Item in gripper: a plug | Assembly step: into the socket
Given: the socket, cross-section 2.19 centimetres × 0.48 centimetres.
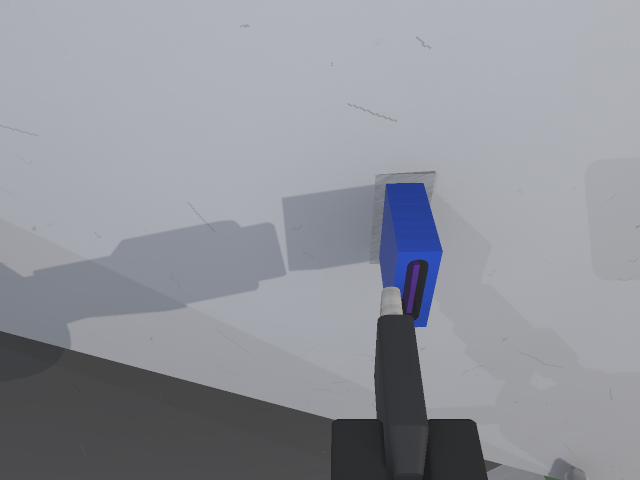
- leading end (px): x=388, y=313
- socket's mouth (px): x=413, y=292
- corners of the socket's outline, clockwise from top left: x=408, y=260, x=430, y=259, x=417, y=321, x=398, y=321
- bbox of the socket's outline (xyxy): [398, 259, 430, 321]
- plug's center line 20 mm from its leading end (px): x=396, y=393
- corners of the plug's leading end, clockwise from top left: x=381, y=286, x=400, y=285, x=394, y=337, x=378, y=337
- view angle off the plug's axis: 56 deg
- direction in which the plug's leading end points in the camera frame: [0.02, -0.72, 0.69]
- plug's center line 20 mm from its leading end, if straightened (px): x=399, y=390
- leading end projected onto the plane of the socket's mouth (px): x=387, y=305

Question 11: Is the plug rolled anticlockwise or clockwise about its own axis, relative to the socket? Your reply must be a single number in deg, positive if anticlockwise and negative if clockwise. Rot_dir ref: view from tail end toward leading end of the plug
2

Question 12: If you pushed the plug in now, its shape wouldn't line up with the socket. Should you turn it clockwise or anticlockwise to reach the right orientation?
Turn it clockwise.

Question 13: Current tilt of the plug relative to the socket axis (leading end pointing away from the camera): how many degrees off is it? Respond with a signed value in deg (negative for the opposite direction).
-3

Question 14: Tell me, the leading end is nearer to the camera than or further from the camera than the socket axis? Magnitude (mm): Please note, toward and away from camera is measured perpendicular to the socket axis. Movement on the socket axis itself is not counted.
3 mm further

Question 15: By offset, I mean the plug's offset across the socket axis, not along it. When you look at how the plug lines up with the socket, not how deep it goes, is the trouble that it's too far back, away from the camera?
Yes

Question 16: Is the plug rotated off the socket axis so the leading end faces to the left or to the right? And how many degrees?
2 deg right

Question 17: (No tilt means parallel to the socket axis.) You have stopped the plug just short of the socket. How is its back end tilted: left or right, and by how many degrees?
Left, 2°
